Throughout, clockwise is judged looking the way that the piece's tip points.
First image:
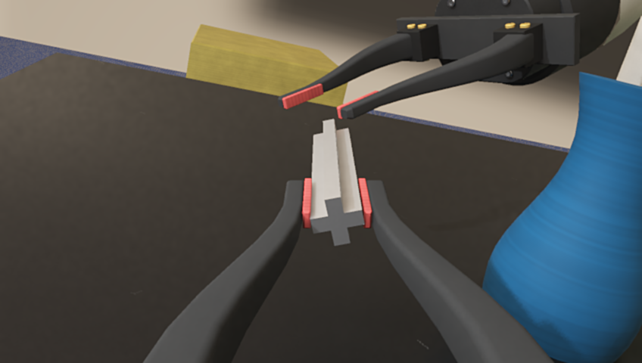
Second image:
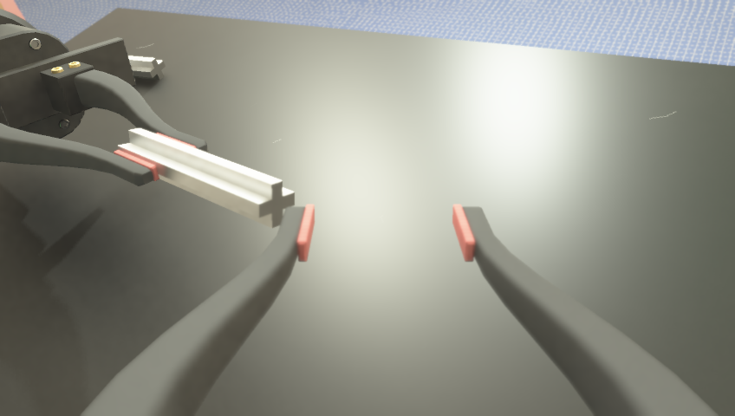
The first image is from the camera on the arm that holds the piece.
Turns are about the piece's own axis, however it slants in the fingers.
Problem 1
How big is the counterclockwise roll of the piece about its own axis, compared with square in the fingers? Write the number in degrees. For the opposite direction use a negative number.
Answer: +12
